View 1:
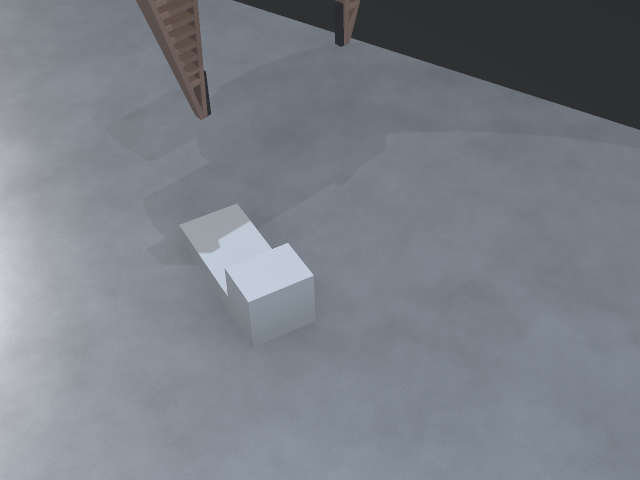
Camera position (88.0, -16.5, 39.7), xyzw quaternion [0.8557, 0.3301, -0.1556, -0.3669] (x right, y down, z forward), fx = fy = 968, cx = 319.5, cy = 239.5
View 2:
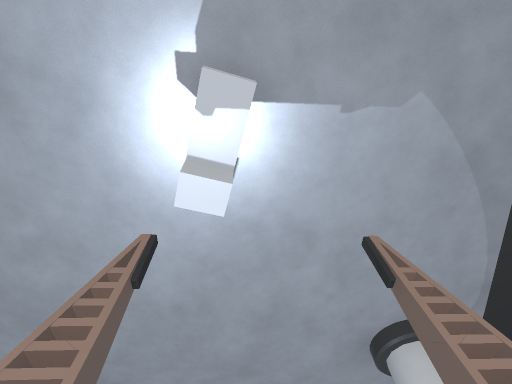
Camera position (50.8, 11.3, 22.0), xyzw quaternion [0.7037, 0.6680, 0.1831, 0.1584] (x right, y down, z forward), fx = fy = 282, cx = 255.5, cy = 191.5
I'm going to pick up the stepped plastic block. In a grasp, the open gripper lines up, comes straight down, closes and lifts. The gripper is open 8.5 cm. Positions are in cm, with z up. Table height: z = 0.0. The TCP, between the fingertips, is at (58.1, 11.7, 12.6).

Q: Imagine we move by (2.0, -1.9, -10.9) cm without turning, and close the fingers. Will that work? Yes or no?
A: Yes

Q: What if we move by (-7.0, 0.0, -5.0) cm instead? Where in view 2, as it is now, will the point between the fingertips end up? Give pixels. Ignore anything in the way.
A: (250, 49)
